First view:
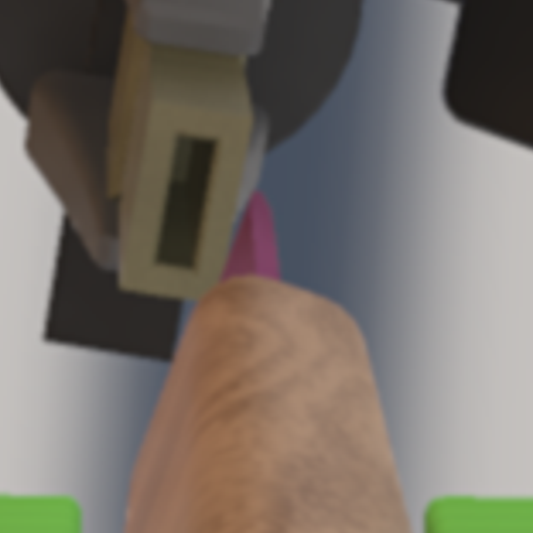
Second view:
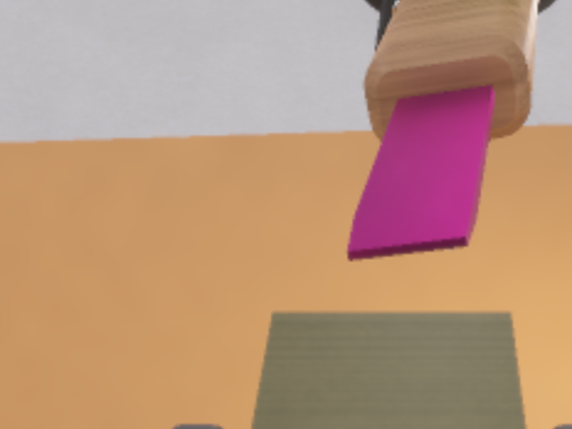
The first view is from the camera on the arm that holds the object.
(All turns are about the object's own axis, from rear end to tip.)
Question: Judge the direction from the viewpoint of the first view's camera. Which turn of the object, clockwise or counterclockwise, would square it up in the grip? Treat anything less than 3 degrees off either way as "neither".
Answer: Counterclockwise
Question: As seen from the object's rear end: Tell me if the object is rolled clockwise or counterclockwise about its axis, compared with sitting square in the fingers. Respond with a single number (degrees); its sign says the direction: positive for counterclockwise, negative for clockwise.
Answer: -21
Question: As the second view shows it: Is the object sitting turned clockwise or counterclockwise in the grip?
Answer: Counterclockwise
